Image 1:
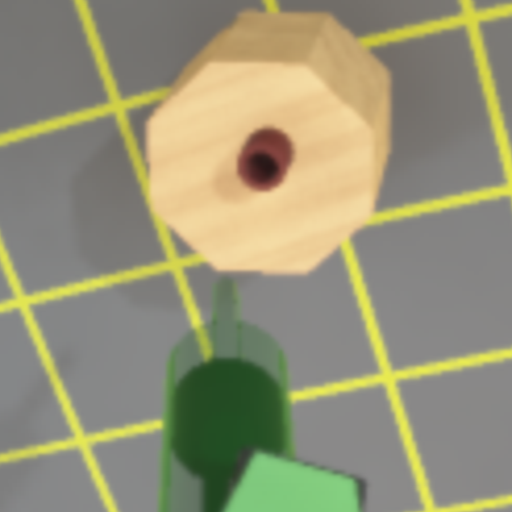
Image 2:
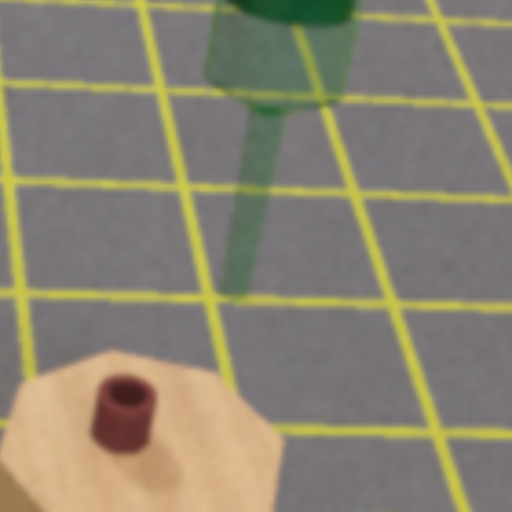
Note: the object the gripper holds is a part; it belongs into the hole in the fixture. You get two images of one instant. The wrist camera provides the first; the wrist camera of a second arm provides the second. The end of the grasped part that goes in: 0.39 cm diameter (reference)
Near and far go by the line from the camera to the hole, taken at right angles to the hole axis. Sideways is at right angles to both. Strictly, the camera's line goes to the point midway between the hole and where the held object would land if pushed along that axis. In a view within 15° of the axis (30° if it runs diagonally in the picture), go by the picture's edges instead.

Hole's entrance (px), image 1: (261, 167)
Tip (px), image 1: (226, 287)
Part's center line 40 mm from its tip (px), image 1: (227, 440)
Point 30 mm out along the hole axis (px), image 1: (220, 257)
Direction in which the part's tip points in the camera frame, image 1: [-0.16, -0.55, 0.82]
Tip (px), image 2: (233, 295)
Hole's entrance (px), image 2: (127, 393)
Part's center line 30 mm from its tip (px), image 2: (283, 32)
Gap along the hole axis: 19 mm
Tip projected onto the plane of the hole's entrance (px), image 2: (205, 420)
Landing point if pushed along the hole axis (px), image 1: (250, 229)

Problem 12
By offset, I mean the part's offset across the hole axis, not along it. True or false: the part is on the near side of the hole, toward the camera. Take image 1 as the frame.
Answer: False

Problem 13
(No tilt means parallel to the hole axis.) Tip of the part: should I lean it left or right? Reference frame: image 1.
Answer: Right.

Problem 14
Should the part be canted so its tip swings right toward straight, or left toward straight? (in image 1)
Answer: Right

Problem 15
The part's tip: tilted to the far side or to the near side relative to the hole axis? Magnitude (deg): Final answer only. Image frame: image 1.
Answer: Far side, 5.7 degrees

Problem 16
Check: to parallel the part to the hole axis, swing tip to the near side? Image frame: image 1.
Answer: Yes

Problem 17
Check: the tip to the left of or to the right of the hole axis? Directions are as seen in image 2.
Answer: Right

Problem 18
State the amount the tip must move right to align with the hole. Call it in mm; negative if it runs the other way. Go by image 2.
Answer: -10
